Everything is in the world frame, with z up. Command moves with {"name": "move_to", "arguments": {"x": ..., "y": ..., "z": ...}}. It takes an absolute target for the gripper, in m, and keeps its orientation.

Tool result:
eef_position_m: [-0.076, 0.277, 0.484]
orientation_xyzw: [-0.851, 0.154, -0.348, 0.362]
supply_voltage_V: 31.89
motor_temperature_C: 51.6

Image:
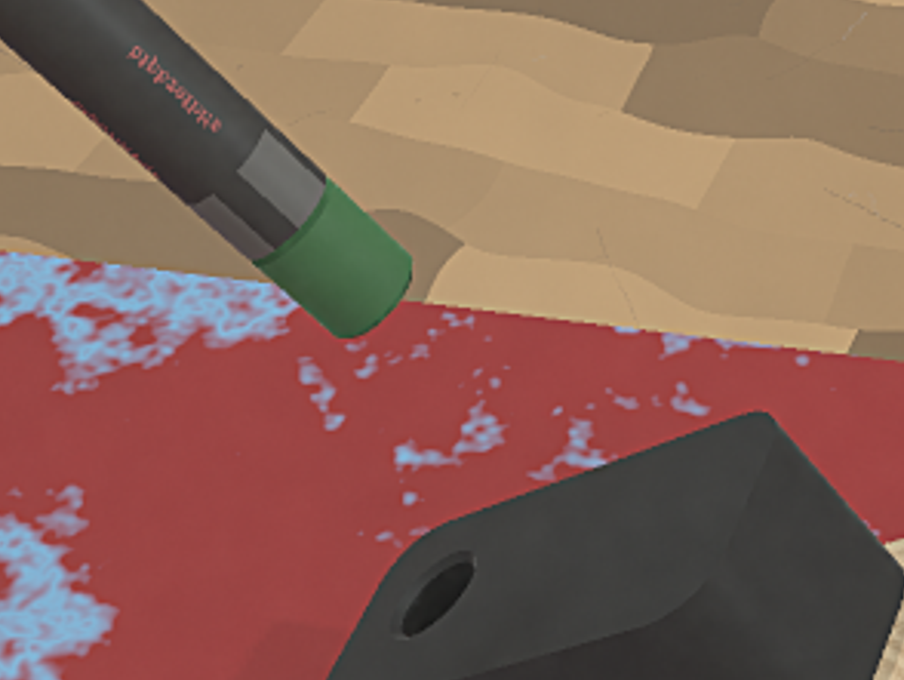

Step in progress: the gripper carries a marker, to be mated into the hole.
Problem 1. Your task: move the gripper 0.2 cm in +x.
{"name": "move_to", "arguments": {"x": -0.074, "y": 0.277, "z": 0.484}}
